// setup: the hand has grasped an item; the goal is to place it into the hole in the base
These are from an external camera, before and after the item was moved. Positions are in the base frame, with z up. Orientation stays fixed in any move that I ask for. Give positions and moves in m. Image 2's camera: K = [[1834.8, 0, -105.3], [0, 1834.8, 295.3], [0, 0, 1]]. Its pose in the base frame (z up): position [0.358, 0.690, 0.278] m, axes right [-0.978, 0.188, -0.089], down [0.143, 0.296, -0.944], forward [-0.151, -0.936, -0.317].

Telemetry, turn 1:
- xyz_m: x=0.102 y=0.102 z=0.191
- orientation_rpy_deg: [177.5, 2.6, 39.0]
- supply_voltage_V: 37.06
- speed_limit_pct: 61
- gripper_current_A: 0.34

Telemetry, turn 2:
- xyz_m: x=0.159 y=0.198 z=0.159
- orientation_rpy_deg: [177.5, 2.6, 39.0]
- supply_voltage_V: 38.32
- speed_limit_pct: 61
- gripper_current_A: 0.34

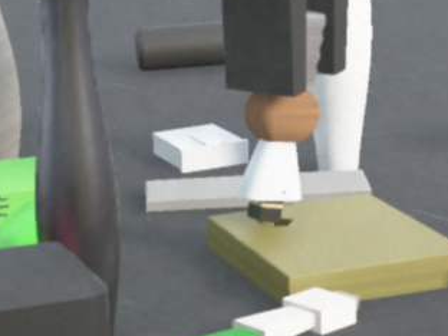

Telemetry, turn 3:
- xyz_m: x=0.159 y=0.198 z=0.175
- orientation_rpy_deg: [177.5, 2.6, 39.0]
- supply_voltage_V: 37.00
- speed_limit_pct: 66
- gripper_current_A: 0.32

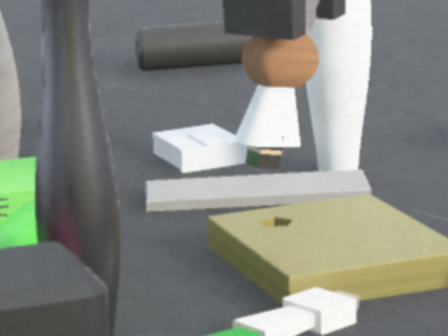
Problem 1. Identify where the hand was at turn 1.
x=0.102 y=0.102 z=0.191
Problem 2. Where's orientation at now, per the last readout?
[177.5, 2.6, 39.0]
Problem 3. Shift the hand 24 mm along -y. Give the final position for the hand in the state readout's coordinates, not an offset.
x=0.159 y=0.174 z=0.175
